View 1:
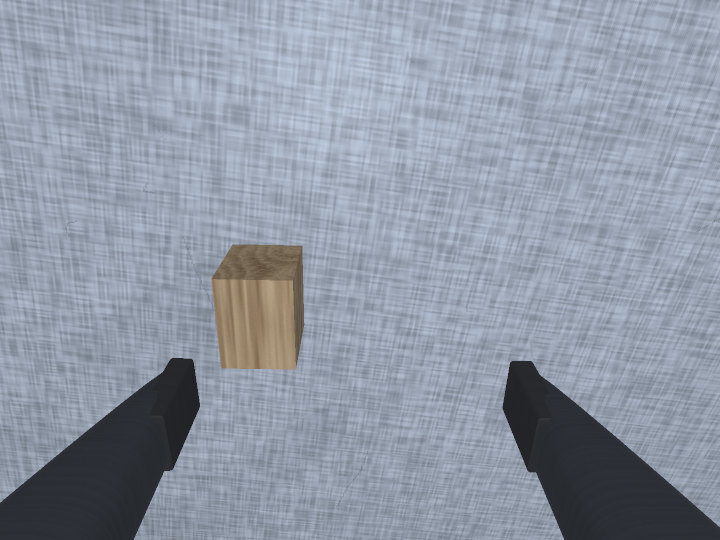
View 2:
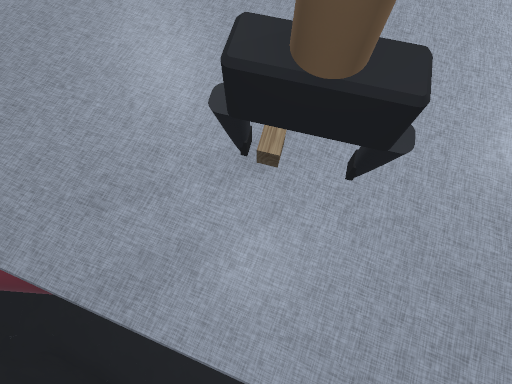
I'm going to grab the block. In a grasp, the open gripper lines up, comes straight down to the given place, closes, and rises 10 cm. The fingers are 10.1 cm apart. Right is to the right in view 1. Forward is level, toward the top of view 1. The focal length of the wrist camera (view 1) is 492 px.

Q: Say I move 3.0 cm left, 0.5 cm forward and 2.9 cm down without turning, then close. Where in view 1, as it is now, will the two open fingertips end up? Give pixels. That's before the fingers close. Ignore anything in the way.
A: (137, 322) and (406, 325)

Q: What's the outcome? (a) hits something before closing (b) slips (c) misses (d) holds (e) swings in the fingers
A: d
